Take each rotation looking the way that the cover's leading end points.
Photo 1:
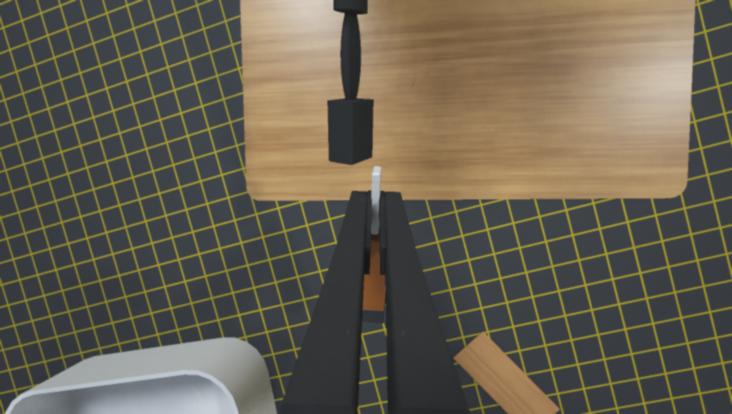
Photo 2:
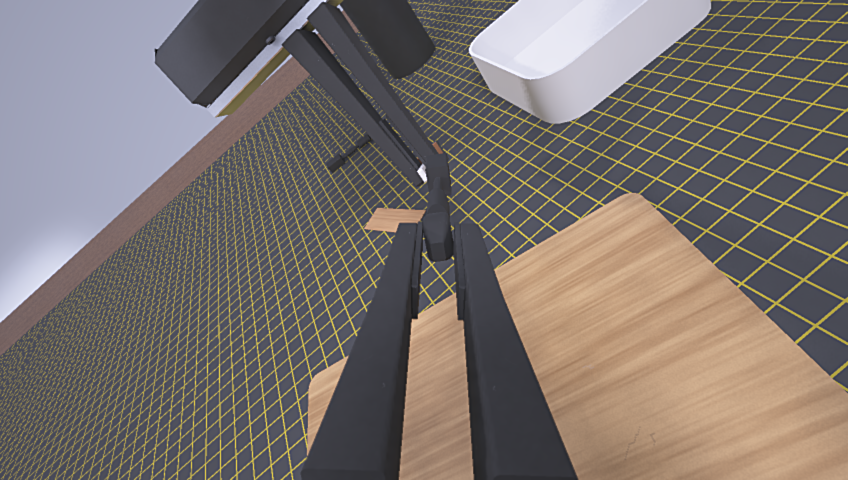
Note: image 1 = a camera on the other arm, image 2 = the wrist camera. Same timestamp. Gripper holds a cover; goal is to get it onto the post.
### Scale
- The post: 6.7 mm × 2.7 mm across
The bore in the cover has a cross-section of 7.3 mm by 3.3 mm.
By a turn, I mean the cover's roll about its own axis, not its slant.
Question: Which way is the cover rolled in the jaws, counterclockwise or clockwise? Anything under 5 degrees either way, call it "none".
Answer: Counterclockwise
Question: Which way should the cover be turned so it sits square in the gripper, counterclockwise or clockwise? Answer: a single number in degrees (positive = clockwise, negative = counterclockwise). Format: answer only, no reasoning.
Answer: 10
